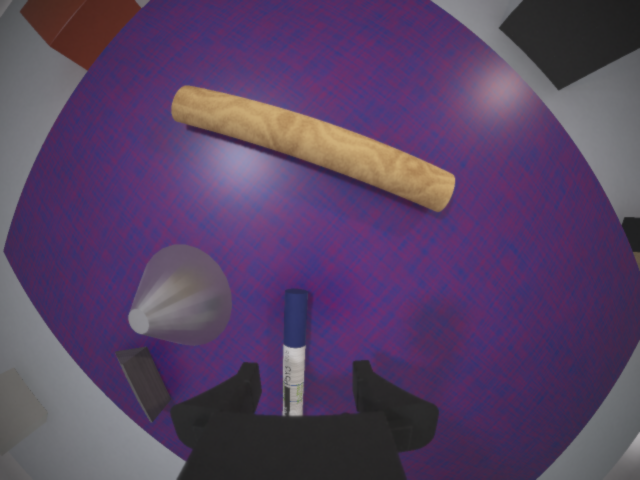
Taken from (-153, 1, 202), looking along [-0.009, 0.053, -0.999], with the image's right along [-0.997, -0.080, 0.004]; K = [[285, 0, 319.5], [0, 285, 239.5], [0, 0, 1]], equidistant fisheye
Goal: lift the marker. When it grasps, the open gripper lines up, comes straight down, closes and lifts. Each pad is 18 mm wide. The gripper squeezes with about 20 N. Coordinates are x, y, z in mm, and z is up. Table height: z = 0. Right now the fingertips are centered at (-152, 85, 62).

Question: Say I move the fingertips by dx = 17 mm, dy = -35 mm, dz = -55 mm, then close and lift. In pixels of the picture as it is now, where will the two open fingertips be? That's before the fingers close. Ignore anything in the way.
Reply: (253, 293) and (325, 291)

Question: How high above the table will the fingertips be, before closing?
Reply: 7 mm

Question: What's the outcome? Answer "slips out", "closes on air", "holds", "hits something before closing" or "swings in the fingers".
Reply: holds
